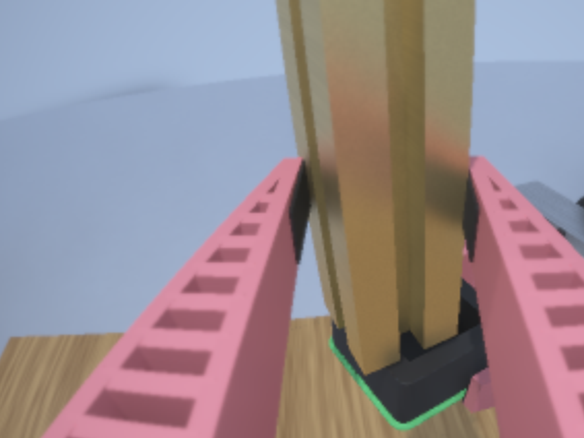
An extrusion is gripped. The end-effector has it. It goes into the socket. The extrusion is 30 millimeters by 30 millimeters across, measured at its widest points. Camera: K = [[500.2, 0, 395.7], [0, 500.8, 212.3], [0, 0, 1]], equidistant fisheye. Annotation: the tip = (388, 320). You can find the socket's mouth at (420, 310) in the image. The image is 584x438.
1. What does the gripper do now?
Swing the extrusion's rear end 4° right and 4° away from the camera, pivoting on its tip. Roll it 7° counterclockwise, as seen from its rear end. Move the extrusion 9.7 mm right and 8.7 mm away from the camera. Then push it straight in.

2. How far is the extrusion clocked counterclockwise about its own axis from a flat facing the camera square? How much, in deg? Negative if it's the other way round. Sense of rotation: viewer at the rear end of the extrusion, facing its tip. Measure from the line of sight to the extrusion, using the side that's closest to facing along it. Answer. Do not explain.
24

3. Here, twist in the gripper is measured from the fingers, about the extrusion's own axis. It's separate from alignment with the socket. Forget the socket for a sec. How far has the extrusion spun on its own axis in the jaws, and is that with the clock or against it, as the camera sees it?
26 degrees against the clock

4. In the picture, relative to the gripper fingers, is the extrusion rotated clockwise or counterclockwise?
It's rotated counterclockwise.
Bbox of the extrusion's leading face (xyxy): [324, 273, 456, 375]
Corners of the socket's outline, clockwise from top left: (353, 300), (428, 267), (487, 319), (409, 362)
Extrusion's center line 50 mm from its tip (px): (379, 183)
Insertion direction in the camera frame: [-0.03, 0.83, 0.56]
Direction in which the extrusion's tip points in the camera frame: [0.03, 0.79, 0.61]
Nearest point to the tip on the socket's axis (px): (420, 302)
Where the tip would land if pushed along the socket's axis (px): (388, 327)
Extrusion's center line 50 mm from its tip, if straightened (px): (393, 176)
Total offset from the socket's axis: 13.0 mm
